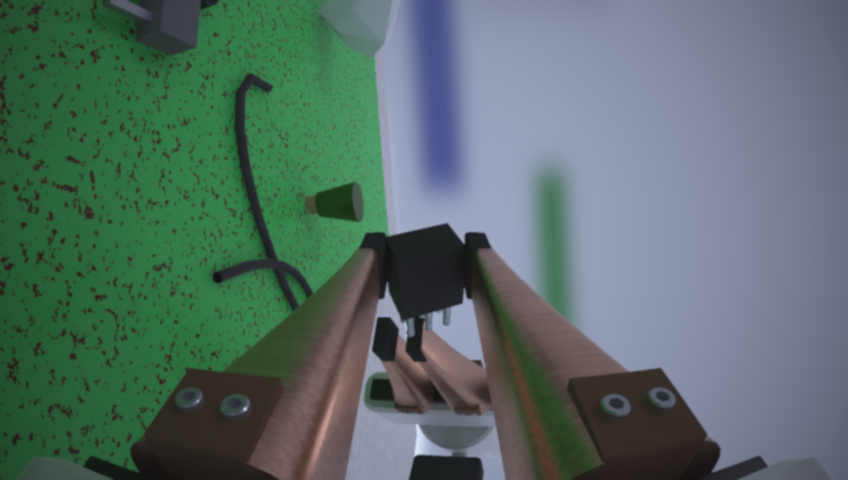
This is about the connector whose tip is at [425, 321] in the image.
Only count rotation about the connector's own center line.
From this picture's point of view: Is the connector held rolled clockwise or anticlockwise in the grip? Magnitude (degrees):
anticlockwise, 21.3 degrees
